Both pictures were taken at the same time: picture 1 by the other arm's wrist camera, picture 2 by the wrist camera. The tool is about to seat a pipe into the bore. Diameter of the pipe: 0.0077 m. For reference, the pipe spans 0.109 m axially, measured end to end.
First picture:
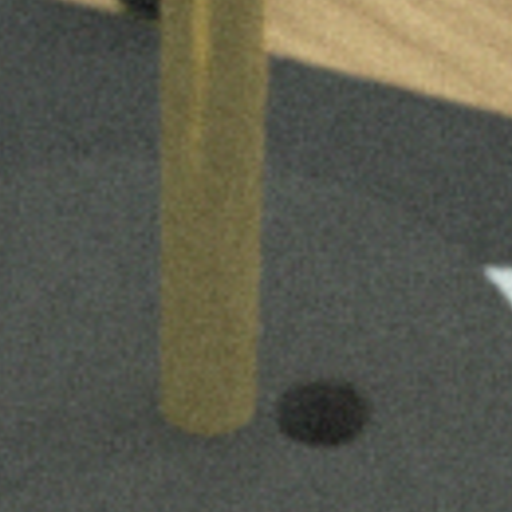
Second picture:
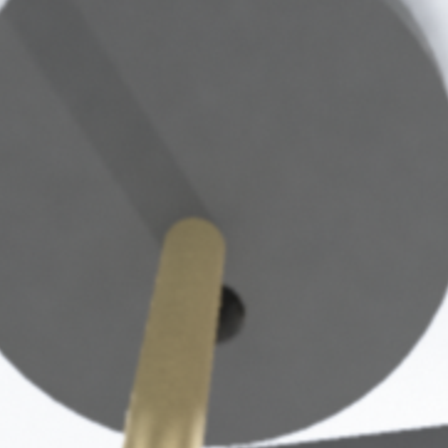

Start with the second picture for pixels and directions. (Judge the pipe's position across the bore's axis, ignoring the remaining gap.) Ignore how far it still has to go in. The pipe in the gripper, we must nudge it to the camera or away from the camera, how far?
Away from the camera, 8.6 mm.
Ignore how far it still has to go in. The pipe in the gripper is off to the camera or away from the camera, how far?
To the camera, 8.6 mm.
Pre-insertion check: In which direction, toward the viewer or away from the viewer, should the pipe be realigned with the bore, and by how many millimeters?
Away from the viewer, 8.6 mm
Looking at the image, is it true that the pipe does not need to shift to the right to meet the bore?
No
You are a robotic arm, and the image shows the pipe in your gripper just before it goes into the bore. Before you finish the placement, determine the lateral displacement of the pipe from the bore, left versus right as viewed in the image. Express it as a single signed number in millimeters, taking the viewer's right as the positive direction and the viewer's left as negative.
-3.4 mm
